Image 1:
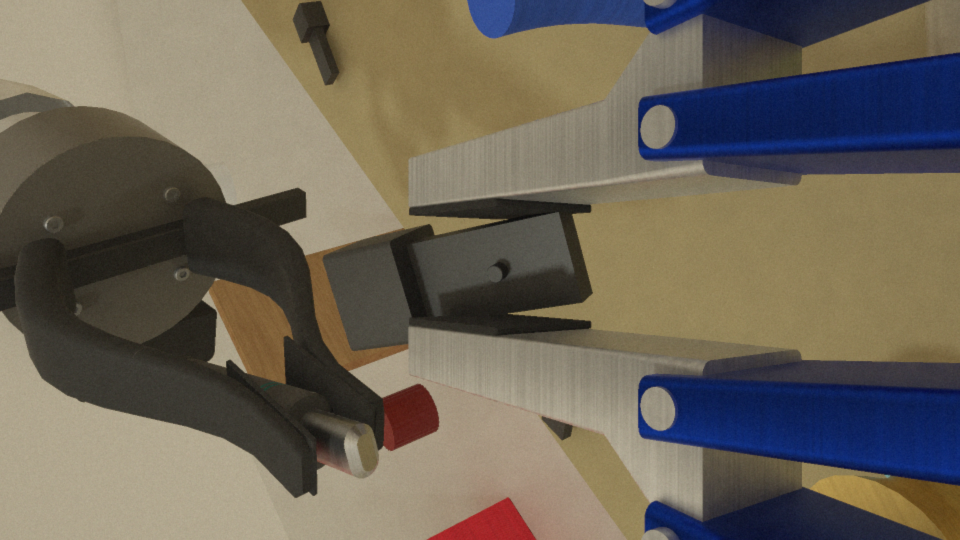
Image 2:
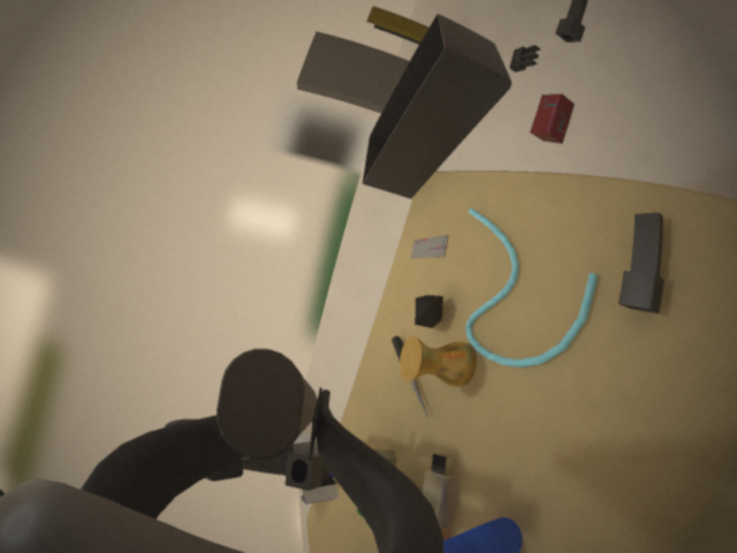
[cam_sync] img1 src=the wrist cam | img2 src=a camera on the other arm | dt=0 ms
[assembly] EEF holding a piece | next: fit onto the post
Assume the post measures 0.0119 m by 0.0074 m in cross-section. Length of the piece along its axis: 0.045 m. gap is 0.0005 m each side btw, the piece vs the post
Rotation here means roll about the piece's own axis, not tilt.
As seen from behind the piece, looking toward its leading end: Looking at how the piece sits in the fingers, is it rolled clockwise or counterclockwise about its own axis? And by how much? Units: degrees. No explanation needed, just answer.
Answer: counterclockwise, 16°

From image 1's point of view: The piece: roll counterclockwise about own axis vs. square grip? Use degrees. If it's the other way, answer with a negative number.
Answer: 16

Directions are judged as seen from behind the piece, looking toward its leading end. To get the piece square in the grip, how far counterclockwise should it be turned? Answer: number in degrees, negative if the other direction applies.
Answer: -16
